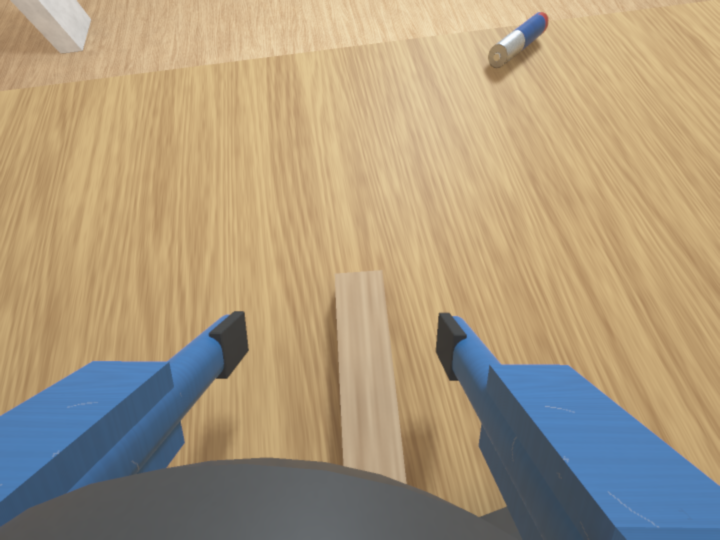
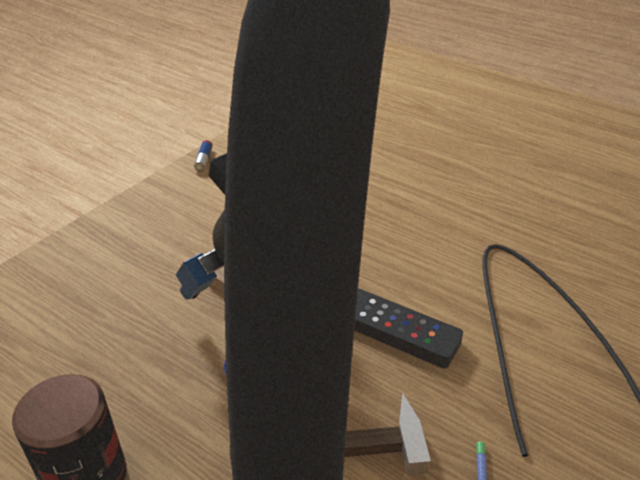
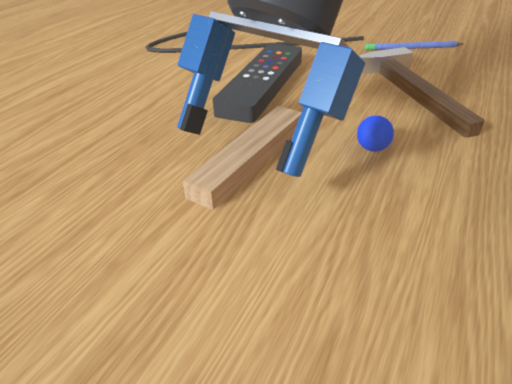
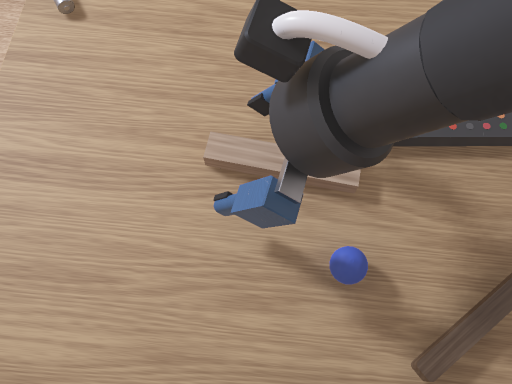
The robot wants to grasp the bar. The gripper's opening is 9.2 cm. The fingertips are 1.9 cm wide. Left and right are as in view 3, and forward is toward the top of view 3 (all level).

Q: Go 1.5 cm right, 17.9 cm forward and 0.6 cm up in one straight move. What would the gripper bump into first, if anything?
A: Nothing
